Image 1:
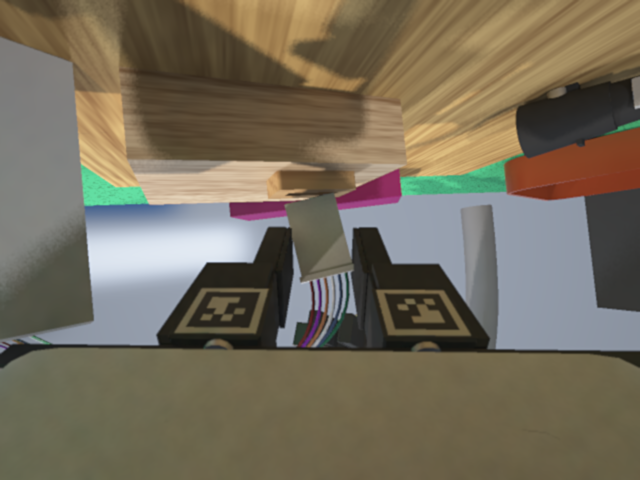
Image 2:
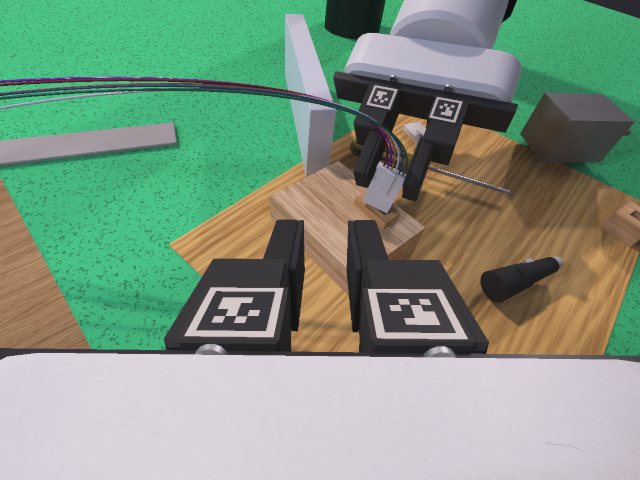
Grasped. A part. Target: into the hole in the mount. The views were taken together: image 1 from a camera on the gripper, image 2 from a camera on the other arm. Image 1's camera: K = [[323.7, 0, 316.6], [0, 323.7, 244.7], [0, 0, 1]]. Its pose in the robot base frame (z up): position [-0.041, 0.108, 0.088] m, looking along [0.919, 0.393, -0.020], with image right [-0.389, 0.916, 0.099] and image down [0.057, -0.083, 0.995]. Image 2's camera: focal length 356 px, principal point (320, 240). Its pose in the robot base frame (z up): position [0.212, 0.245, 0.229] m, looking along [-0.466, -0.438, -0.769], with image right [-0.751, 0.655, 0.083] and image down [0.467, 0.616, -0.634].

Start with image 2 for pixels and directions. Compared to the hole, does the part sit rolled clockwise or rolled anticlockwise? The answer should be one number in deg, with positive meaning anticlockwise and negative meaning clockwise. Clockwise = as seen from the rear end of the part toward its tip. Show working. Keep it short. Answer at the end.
Across its tip, its midline runs from (362, 199) to (387, 211)
Matched to the hole, that would run from (365, 196) to (385, 214)
So it's rolled about 25° anticlockwise
So: 25
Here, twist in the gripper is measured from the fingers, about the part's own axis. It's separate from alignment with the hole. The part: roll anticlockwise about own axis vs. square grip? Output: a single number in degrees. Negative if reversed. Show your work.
Across its tip, its midline runs from (362, 199) to (387, 211)
Square in the fingers, that would run from (363, 199) to (387, 211)
So it's rolled about 2° anticlockwise
So: 2
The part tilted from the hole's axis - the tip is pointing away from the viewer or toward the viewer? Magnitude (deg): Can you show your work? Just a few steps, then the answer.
Tip at (375, 205)
20 mm back along its center line: (387, 181)
If it were straight, that would be at (382, 182)
The difference has a component of 2.3 px away from the viewer
At about 1.06 px/mm, that's 2.3 / 1.06 = 2.2 mm
Its rear end leans asin(2.2 / 20) = 6° that way, so its tip points toward the viewer
So: 6° toward
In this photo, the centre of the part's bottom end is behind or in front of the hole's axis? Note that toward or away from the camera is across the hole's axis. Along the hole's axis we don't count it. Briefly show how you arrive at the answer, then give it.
Image 2: tip at (375, 205), hole at (377, 205)
Image 1: tip at (309, 199), hole at (311, 193)
Let g be the gap along the axis, d the offset away from image 2's camera, and s the offset to the right in image 2
s ≈ -1.4 mm
In image 2 it looks -0.5 mm out along the axis: 0.73 g + 0.68 d = -0.5
In image 1 it looks 2.1 mm out along the axis: 0.98 g - 0.17 d - 0.03 s = 2.1
Solving: g = 1.7 mm, d = -2.5 mm
So: In front
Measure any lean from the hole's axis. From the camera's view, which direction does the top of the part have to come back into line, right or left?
Left
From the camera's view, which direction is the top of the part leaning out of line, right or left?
Right
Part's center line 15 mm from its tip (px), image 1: (319, 239)
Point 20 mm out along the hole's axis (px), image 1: (317, 250)
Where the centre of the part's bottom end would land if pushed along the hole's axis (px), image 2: (374, 207)
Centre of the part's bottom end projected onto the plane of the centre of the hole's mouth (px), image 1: (309, 195)
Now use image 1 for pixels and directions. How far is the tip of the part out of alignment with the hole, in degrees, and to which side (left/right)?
8 degrees, left
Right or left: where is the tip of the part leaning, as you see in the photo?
left
